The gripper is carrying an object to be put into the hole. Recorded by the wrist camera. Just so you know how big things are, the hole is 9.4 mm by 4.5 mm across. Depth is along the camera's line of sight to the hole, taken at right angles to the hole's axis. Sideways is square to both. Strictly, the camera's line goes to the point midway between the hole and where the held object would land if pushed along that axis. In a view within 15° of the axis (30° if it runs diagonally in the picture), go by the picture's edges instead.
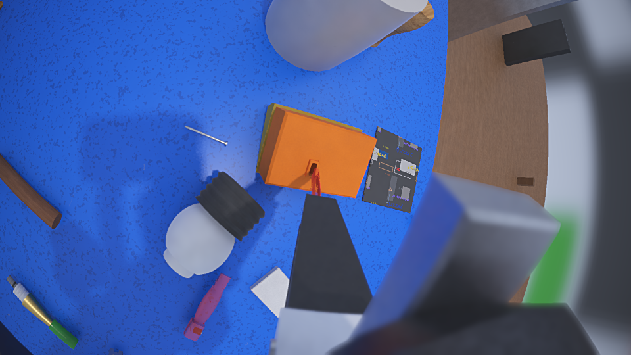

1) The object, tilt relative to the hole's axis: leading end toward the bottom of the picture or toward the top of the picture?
up
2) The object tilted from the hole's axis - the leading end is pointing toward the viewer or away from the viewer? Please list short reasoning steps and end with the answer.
Leading end at (315, 173)
20 mm back along its center line: (315, 187)
If it were straight, that would be at (327, 185)
The difference has a component of 5.6 px toward the viewer
At about 1.37 px/mm, that's 5.6 / 1.37 = 4.1 mm
Its rear end leans asin(4.1 / 20) = 12° that way, so its leading end points away from the viewer
Answer: away
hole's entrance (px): (313, 169)
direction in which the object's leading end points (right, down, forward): [-0.02, -0.43, 0.90]
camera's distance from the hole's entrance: 17.5 cm
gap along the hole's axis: 2.4 mm
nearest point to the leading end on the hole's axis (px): (314, 170)
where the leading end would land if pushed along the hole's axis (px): (314, 172)
